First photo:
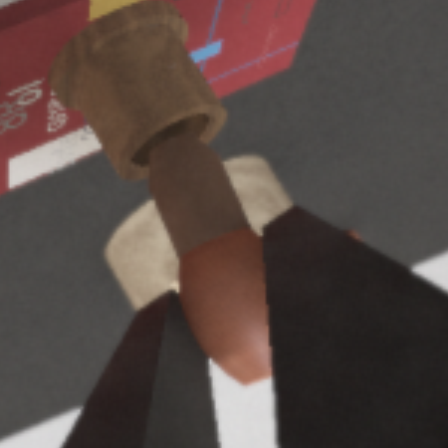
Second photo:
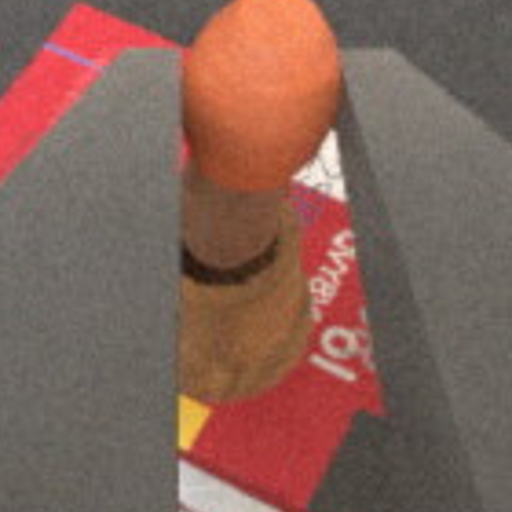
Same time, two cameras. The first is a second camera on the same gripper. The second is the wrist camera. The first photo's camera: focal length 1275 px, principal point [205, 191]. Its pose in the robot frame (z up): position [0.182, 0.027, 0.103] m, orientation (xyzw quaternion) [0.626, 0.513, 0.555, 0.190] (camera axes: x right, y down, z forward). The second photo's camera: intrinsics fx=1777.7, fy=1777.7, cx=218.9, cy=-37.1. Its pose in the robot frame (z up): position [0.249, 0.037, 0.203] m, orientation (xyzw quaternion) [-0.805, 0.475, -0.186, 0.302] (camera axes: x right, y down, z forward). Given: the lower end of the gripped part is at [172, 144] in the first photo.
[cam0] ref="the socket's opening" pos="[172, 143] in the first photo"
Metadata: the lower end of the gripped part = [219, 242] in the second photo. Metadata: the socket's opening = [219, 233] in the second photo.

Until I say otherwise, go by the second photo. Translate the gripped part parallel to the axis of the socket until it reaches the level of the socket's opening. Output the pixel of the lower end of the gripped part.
[219, 245]
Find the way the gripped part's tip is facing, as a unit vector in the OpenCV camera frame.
[-0.16, 0.70, 0.69]
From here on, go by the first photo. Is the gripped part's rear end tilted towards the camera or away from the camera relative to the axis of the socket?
away
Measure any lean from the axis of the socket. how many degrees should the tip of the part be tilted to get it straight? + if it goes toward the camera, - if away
-5°
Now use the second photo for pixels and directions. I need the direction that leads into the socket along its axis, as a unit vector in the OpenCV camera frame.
[-0.01, 0.66, 0.75]
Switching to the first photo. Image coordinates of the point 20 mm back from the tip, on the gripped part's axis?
[227, 271]
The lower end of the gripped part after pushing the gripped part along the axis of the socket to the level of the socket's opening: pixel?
[169, 140]
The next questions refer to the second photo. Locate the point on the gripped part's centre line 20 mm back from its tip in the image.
[251, 123]
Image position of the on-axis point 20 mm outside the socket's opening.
[222, 124]
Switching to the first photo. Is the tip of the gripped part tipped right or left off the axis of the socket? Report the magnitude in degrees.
8° right
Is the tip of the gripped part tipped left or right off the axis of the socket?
right
